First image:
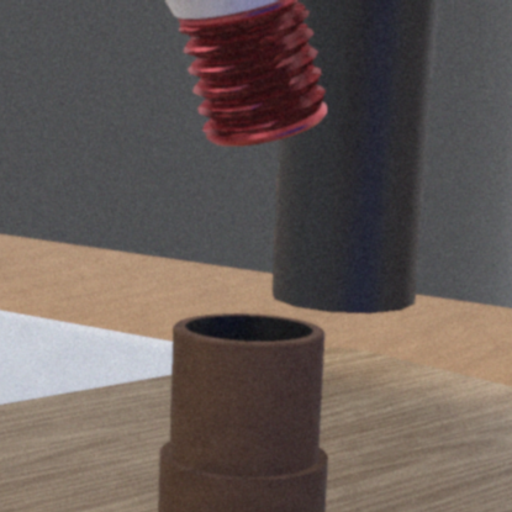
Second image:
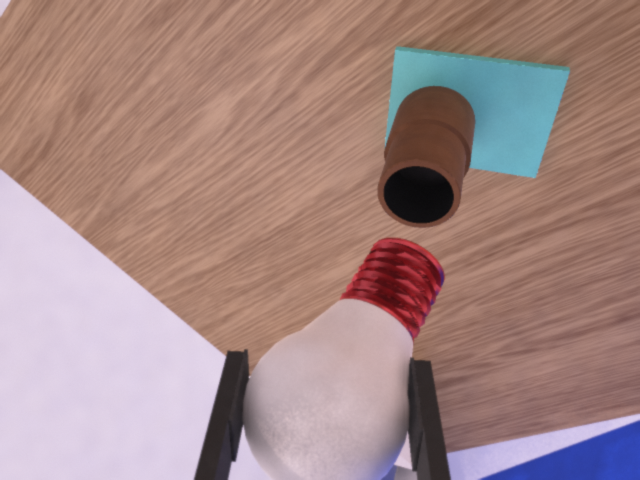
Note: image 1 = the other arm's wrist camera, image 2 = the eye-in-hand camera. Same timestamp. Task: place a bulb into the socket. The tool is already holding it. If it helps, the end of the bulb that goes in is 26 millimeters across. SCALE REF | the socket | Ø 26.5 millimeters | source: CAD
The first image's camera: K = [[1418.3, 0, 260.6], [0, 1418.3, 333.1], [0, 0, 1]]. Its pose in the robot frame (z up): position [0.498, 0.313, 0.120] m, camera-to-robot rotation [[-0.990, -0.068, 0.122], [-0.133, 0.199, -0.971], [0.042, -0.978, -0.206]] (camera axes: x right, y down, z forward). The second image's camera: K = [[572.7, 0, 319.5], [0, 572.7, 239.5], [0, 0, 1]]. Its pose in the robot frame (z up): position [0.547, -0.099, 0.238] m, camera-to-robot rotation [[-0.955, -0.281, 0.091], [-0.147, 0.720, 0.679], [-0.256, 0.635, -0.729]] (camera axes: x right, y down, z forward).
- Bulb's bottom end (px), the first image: (267, 125)
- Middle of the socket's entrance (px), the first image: (249, 327)
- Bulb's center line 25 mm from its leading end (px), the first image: (239, 3)
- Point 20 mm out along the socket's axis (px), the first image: (253, 231)
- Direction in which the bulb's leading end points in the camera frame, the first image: [0.21, 0.89, 0.40]
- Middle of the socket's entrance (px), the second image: (418, 195)
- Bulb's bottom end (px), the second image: (408, 263)
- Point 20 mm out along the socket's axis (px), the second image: (410, 228)
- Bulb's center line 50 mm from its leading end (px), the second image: (333, 396)
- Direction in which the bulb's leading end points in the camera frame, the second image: [0.49, -0.71, 0.51]
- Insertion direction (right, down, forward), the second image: [0.26, -0.63, 0.73]
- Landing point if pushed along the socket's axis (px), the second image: (424, 189)
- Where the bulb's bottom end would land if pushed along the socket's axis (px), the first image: (258, 325)
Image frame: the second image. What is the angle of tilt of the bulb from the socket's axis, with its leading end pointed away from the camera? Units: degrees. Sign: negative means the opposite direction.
-13
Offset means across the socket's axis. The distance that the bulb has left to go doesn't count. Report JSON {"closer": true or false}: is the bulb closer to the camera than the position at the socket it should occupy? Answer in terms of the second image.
{"closer": true}
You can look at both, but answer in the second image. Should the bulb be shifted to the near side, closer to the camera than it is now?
No
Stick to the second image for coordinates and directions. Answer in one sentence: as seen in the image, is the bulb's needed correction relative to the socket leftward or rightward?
Its needed correction is leftward.
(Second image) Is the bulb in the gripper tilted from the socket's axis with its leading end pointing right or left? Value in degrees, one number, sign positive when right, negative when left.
14
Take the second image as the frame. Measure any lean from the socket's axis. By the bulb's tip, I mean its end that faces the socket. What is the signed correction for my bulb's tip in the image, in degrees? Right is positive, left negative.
-14°
